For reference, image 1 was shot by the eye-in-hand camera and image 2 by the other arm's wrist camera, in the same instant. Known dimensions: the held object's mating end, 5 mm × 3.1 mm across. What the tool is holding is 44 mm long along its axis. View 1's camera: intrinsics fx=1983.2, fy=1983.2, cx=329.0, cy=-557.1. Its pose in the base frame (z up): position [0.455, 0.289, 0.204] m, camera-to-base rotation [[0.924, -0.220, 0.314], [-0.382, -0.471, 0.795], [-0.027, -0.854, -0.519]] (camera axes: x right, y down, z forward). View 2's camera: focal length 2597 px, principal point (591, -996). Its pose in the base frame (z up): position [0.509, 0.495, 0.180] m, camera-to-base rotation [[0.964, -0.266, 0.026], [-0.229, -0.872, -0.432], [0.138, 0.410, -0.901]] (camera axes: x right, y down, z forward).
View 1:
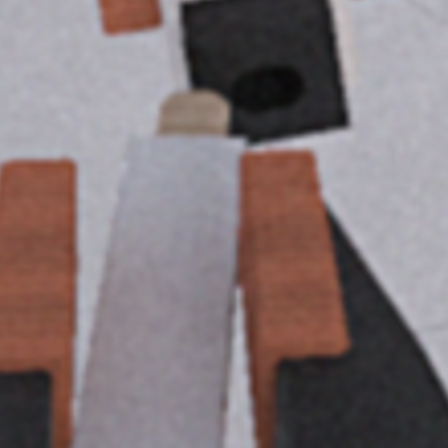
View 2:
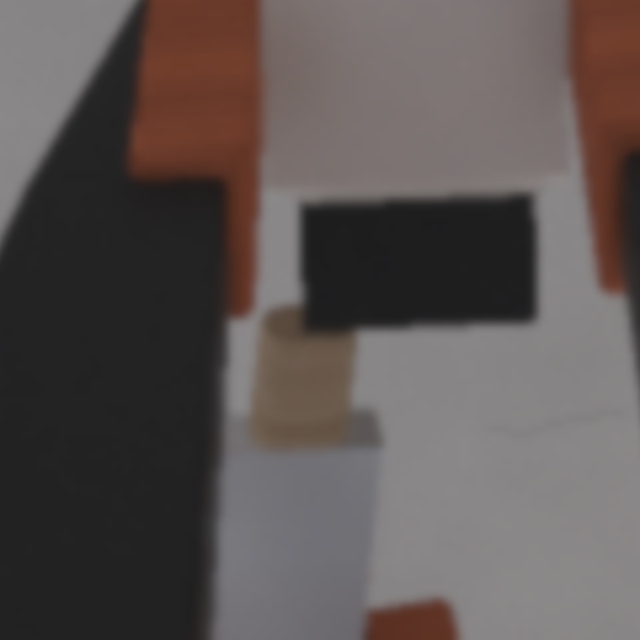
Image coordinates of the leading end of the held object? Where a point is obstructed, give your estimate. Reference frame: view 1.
(193, 109)
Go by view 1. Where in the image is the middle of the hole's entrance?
(267, 89)
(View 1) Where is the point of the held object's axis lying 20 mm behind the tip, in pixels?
(169, 289)
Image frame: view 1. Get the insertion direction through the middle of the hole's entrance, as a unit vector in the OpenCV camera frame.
[-0.10, -0.21, 0.97]
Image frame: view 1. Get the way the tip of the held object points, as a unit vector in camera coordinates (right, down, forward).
[0.01, -0.24, 0.97]
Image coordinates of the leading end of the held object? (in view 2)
(309, 321)
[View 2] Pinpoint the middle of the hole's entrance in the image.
(420, 276)
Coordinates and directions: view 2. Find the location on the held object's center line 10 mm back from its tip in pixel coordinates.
(289, 508)
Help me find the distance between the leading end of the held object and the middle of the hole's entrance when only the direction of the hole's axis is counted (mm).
1.8
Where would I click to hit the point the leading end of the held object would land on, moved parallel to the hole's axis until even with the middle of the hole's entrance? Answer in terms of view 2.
(308, 287)
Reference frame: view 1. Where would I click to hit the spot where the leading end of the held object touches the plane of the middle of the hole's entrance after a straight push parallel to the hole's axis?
(192, 96)
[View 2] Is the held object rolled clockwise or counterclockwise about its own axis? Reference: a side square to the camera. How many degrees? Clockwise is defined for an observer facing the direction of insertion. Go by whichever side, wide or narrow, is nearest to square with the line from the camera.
10 degrees clockwise
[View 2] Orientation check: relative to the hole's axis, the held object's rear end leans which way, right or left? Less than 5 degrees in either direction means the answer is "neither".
left
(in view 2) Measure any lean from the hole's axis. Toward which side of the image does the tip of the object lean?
Right
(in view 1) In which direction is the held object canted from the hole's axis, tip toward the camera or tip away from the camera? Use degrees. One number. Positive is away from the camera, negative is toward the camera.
-1
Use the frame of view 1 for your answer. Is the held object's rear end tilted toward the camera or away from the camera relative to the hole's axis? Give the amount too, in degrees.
1 degree away
